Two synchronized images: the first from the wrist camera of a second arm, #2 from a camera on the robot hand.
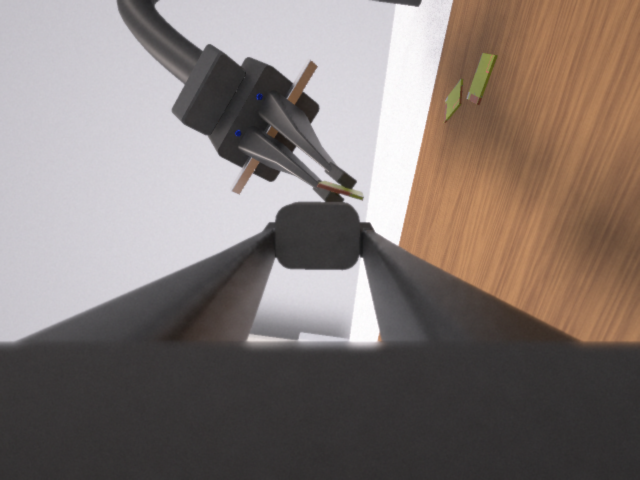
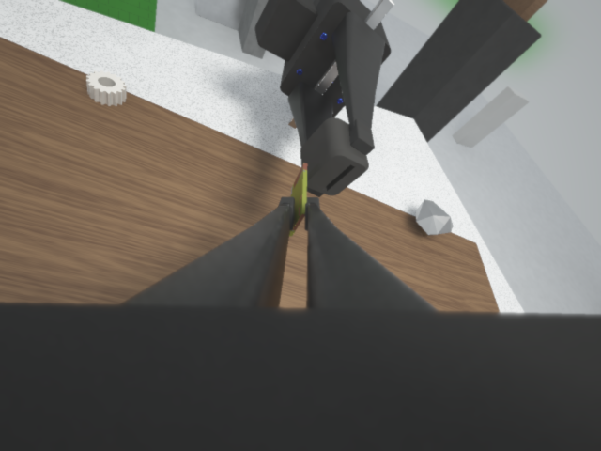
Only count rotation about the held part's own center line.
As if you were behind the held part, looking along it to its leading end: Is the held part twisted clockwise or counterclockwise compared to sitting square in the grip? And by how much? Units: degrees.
18.1° clockwise
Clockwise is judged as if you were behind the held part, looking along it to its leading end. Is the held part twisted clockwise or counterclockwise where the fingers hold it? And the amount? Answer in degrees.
18.1° clockwise
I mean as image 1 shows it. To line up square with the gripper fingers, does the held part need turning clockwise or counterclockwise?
Clockwise
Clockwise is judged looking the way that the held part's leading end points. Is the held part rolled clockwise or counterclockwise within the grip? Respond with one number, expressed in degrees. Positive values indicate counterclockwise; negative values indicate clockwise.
-18.1
